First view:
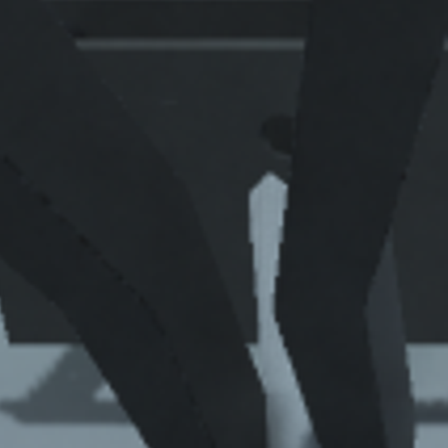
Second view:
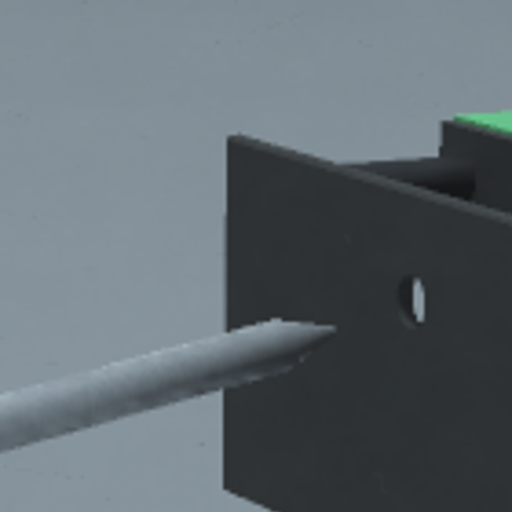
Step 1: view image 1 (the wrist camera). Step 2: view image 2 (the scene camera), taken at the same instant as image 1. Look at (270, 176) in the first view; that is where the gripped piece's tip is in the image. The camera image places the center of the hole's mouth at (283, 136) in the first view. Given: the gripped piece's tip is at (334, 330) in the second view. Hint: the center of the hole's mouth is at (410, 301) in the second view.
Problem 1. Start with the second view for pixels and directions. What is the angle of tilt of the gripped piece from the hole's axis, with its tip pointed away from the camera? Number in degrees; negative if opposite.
+13.8
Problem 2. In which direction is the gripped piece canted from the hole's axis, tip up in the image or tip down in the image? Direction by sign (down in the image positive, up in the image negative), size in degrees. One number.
-7.6
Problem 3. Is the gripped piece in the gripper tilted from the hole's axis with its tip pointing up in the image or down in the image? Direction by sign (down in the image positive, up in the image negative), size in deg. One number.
-7.6
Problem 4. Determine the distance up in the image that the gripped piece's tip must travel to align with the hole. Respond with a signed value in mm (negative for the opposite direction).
+2
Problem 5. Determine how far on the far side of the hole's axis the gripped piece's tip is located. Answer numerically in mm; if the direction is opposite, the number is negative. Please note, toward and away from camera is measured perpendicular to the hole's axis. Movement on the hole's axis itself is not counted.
0
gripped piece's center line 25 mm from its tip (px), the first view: (280, 265)
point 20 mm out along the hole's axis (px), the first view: (241, 188)
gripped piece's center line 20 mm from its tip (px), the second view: (187, 371)
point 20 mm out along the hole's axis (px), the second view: (236, 316)
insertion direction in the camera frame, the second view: [0.87, -0.13, 0.48]
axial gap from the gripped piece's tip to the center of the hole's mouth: 9 mm
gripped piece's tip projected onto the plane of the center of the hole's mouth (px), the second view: (411, 323)
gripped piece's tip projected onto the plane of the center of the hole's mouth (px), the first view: (287, 154)
